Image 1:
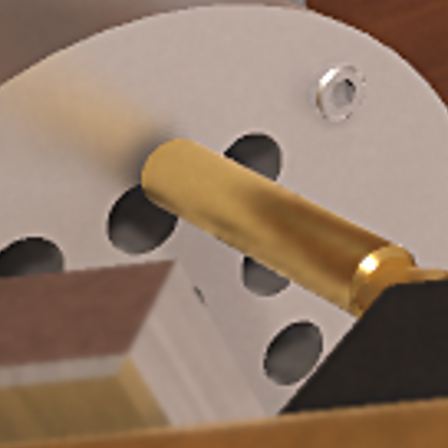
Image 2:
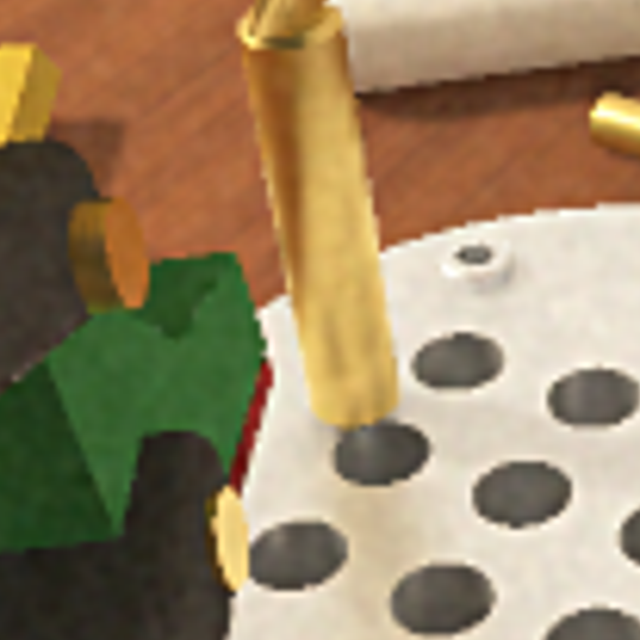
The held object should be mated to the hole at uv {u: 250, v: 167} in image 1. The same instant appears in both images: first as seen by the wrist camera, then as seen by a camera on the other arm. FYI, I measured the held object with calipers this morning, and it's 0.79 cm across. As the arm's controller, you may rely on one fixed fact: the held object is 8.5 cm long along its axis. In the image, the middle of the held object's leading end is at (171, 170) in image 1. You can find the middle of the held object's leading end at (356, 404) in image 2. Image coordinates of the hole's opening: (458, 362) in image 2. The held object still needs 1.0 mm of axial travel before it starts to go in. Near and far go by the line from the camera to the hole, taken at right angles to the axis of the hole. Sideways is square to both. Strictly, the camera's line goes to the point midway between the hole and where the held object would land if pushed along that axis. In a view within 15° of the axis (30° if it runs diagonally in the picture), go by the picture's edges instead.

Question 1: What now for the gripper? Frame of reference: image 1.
Shift the held object 4.3 mm up in the image and 9.6 mm away from the camera. Then guide it straight in.
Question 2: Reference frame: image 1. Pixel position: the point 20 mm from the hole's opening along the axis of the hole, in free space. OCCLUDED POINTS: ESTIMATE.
(355, 221)
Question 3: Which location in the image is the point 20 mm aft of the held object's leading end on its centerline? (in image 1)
(277, 227)
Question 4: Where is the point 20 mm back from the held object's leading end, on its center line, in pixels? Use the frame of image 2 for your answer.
(323, 214)
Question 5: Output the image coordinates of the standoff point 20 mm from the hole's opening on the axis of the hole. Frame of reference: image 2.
(433, 175)
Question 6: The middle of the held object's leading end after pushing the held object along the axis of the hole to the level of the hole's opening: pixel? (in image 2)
(358, 413)
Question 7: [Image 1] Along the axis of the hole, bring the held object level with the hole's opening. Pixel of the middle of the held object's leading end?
(166, 167)
